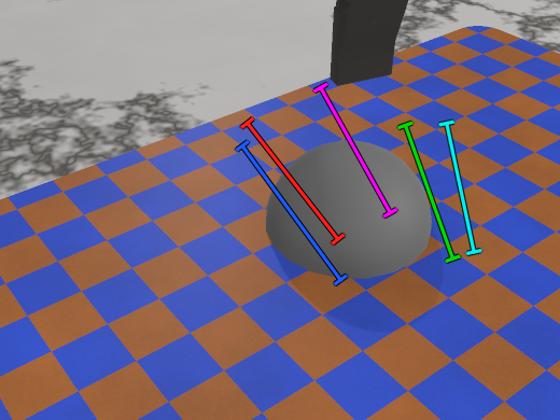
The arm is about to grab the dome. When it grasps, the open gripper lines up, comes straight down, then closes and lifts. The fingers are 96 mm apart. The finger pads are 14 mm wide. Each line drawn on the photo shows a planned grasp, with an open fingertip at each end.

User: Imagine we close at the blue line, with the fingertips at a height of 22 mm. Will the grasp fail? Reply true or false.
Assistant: true
